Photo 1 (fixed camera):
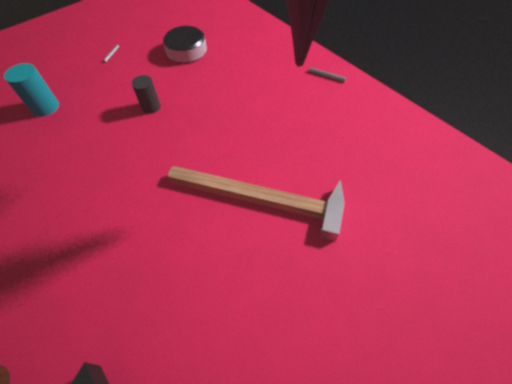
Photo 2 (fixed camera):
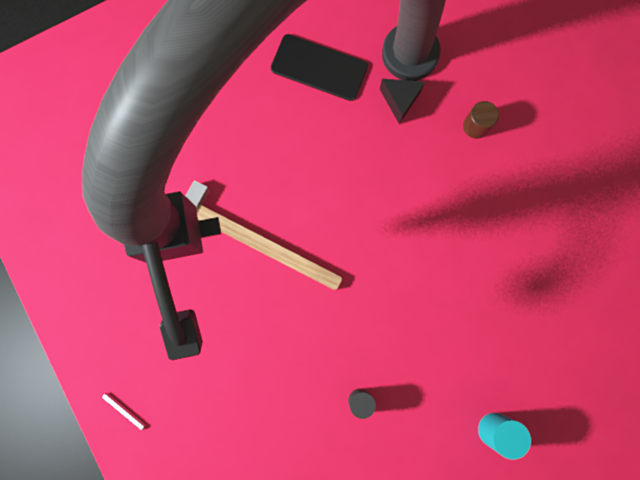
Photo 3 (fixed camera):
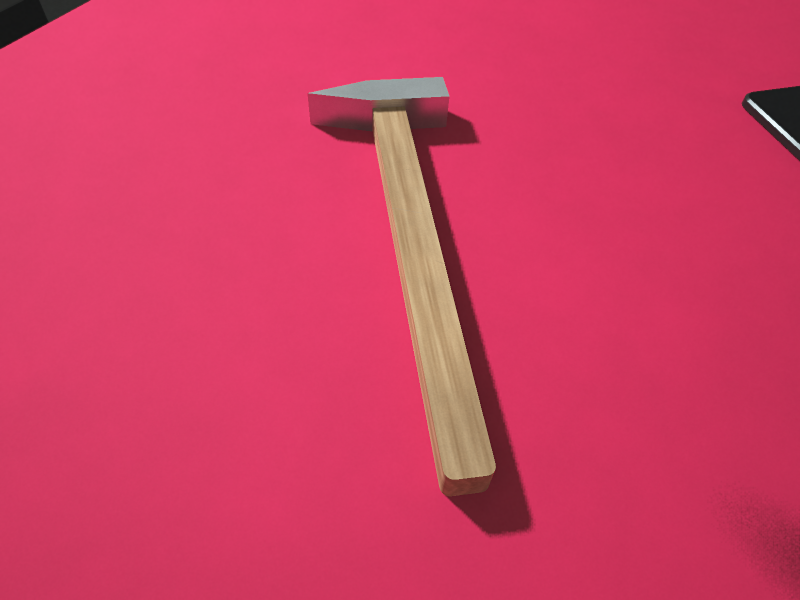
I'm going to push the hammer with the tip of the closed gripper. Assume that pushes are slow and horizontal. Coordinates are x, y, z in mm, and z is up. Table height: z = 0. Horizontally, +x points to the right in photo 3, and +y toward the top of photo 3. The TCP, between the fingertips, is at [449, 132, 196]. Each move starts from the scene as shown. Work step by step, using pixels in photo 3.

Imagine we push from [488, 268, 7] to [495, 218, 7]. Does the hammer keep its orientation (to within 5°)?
Center of mass: [394, 124]
Path: [381, 69] to [390, 111]
The line of the push goes through the center of mass.
That leaves almost no lever to turn it.
Answer: Yes

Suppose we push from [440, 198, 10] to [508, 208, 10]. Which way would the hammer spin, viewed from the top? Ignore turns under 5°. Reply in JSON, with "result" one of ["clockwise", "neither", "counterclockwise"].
Center of mass: [394, 124]
Path: [301, 123] to [410, 117]
Looking along the push, its line passes 7 mm left of the center of mass.
Pushing on the left turns it clockwise.
Answer: {"result": "clockwise"}

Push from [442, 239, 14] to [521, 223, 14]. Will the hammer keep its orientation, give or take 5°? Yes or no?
Center of mass: [394, 124]
Path: [310, 81] to [430, 98]
Looking along the push, its line passes 28 mm left of the center of mass.
Pushing on the left turns it clockwise.
Answer: No

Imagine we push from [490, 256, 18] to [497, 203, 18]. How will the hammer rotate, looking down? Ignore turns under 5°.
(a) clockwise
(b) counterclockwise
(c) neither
Center of mass: [394, 124]
Path: [383, 64] to [394, 110]
The line of the push goes through the center of mass.
That leaves almost no lever to turn it.
Answer: c
